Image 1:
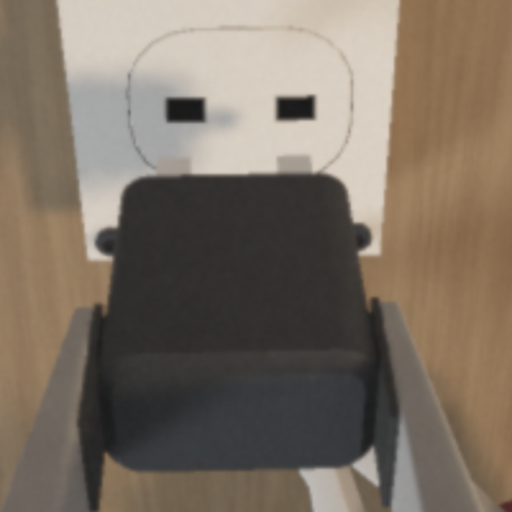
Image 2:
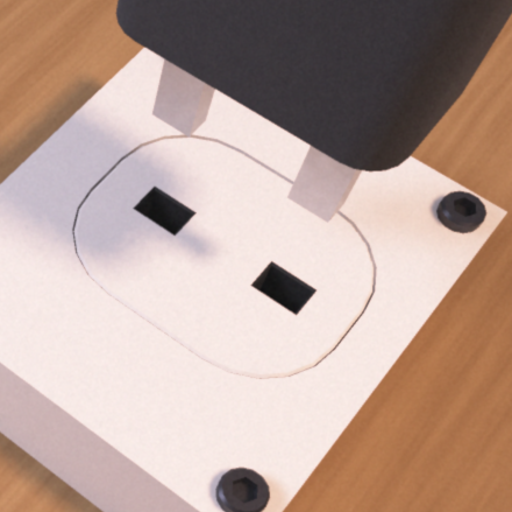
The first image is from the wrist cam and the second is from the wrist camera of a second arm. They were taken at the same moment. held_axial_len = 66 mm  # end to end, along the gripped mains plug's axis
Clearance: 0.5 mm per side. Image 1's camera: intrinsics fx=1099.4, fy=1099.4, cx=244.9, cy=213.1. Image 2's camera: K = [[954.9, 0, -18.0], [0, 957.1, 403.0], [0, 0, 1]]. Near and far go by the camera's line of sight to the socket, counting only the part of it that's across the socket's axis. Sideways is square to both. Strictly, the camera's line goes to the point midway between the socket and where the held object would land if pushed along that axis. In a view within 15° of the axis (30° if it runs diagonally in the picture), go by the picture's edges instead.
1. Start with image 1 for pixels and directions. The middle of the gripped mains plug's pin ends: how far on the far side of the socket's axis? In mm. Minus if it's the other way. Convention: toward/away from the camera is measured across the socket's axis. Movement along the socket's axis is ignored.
0.4
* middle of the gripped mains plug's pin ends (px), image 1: [234, 164]
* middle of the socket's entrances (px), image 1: [240, 109]
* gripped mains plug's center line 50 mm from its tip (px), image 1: [237, 347]
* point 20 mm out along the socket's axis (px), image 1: [242, 163]
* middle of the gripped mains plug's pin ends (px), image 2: [244, 160]
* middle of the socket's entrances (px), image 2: [222, 248]
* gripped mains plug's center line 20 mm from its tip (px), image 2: [286, 46]
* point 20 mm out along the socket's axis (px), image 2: [256, 161]
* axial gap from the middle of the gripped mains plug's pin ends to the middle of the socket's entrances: 19.4 mm
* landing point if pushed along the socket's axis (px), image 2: [213, 244]
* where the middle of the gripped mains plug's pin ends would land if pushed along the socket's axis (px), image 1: [233, 111]

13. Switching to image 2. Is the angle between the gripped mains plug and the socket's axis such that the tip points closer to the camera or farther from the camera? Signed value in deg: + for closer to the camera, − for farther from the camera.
0
